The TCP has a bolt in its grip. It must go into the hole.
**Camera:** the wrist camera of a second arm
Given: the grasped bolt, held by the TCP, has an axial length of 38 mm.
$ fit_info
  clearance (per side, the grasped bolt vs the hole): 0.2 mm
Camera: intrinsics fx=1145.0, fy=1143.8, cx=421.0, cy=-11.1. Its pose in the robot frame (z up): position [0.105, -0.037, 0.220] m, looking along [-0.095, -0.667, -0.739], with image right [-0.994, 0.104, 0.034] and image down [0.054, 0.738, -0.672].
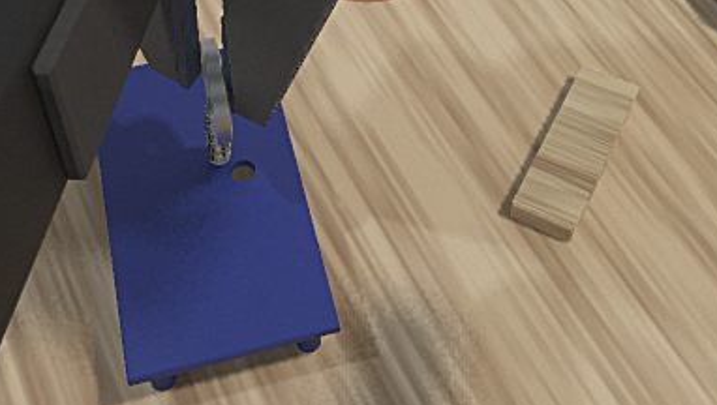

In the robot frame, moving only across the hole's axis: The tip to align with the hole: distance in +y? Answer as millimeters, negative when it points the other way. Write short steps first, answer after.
Move right ≈ 4.2 mm, along [-0.99, -0.14, 0.00]
Move away from the camera ≈ -4.4 mm, along [0.14, -0.99, 0.00]
y: 4.2 × -0.14 + -4.4 × -0.99 = 3.8 mm
Answer: 3.8
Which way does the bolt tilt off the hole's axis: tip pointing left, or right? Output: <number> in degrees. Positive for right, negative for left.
-3
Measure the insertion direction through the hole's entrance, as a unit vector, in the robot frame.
[0.00, 0.00, -1.00]
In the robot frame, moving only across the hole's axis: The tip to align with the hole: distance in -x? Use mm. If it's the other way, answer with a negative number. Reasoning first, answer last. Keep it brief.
Move right ≈ 4.2 mm, along [-0.99, -0.14, 0.00]
Move away from the camera ≈ -4.4 mm, along [0.14, -0.99, 0.00]
x: 4.2 × -0.99 + -4.4 × 0.14 = -4.8 mm
Answer: 4.8
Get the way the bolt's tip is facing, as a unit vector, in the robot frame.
[0.07, -0.14, -0.99]
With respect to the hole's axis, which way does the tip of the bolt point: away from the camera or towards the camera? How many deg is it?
Away, 8°
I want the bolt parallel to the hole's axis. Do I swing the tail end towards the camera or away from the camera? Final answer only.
Away
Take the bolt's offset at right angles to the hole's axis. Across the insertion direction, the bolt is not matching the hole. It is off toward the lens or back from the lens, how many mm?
Back from the lens, 4.4 mm.
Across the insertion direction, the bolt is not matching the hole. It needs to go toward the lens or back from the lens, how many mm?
Toward the lens, 4.4 mm.
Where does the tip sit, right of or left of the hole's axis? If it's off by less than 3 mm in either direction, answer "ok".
Left
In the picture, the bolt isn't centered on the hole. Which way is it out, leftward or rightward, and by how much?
Leftward, 4.2 mm
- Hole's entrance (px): (242, 170)
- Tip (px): (219, 154)
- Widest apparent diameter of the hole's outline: 26 px
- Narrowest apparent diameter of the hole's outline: 21 px
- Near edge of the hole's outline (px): (244, 181)
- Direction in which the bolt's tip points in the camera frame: [-0.12, 0.57, 0.82]
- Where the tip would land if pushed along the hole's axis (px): (220, 157)
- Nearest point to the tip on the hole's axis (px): (242, 168)
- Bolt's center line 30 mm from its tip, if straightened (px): (204, 66)
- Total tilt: 9°
